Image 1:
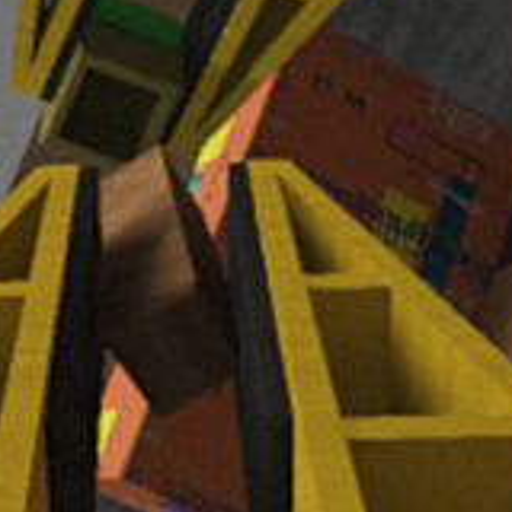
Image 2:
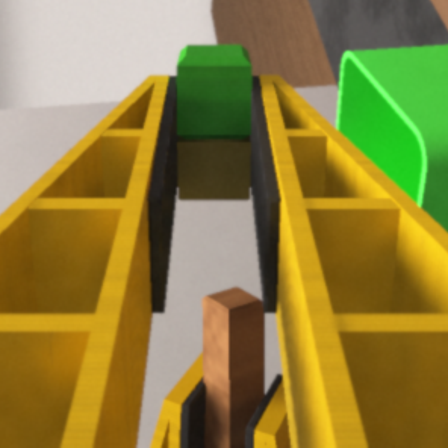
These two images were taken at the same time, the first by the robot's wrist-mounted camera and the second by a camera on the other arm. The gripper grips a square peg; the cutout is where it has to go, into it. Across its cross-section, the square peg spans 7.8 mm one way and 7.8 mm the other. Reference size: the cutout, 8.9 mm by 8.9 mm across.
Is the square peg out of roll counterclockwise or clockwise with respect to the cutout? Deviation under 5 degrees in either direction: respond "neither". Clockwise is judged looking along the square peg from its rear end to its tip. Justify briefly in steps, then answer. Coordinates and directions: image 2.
Across its tip, its midline runs from x=217, y=302 to x=248, y=292
Matched to the cutout, that would run from x=213, y=297 to x=252, y=297
So it's rolled about 35° clockwise
Final answer: clockwise
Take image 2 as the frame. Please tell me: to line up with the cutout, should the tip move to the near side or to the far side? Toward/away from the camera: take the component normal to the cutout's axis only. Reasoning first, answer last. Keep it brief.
Image 2: tip at x=233, y=297, cutout at x=214, y=186
Image 1: tip at x=145, y=199, cutout at x=110, y=116
Let g be the gap along the axis, d the offset away from image 2's camera, and s the offset to the right in image 2
s ≈ 3.3 mm
In image 2 it looks 19.0 mm out along the axis: 0.92 g - 0.39 d + 0.01 s = 19.0
In image 1 it looks 7.5 mm out along the axis: 0.39 g + 0.87 d + 0.28 s = 7.5
Solving: g = 20.0 mm, d = -1.4 mm
Final answer: far side
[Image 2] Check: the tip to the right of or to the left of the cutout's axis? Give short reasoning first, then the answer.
Tip at x=233, y=297, cutout at x=214, y=186
Gap along the axis ≈ 20.0 mm
Pushed straight in, it lands at x=233, y=190
Its miss has a component of 19.6 px right
Scale that way ≈ 5.85 px/mm
Offset = 19.6 / 5.85 = 3.4 mm
Final answer: right
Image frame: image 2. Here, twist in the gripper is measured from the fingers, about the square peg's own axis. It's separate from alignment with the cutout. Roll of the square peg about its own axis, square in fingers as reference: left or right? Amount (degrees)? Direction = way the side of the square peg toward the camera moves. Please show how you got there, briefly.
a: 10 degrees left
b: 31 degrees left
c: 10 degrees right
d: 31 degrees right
Across its tip, its midline runs from x=217, y=302 to x=248, y=292
Square in the fingers, that would run from x=225, y=305 to x=240, y=289
So it's rolled about 31° left
Final answer: b
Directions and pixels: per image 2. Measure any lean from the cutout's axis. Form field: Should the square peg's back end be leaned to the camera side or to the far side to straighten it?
The back end should be leaned 9° to the far side.
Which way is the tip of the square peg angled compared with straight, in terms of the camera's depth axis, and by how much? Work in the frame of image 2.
Away from the camera, 9°
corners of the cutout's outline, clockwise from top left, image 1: x=87, y=65, x=166, y=96, x=133, y=166, x=56, y=137
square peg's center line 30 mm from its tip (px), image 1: x=173, y=333
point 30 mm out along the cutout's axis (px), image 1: x=102, y=253
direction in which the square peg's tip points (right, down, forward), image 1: [-0.09, -0.25, 0.96]
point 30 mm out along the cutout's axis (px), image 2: x=214, y=342
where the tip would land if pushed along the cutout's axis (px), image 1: x=145, y=115
